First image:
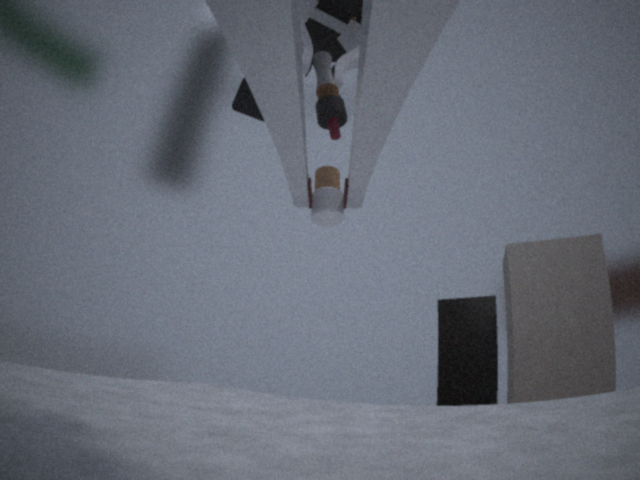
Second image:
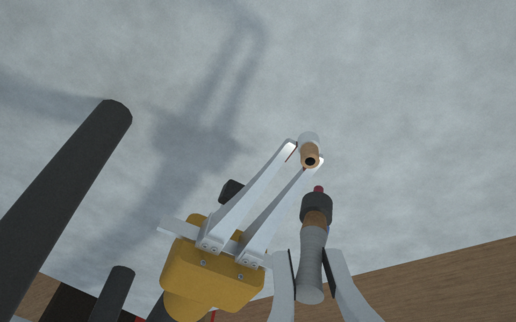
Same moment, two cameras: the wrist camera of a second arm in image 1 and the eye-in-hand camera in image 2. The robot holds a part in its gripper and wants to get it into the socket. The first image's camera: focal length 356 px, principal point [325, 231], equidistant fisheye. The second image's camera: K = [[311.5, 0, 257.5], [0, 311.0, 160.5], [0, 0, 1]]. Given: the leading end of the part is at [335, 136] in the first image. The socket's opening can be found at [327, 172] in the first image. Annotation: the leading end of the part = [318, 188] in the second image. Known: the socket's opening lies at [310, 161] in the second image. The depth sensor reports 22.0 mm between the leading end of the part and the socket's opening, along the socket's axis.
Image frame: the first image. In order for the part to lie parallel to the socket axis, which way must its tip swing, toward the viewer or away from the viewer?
Toward
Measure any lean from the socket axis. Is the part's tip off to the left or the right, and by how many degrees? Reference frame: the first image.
The right, 7°
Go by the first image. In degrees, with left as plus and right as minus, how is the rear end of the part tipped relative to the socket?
+7°
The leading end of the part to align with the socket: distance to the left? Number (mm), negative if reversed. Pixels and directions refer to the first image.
4.1
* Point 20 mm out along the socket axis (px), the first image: [327, 139]
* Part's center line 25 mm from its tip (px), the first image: [329, 100]
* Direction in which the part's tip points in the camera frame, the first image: [0.12, 0.90, -0.41]
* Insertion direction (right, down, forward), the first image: [0.00, 0.88, -0.47]
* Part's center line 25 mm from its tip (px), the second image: [314, 223]
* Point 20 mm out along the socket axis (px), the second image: [311, 183]
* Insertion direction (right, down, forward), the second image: [0.09, -0.57, 0.81]
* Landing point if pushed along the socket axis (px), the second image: [316, 164]
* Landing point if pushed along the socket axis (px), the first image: [336, 172]
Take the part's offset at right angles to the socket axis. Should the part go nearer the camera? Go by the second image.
Yes
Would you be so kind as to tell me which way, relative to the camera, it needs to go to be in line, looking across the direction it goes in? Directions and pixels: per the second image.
Toward the camera
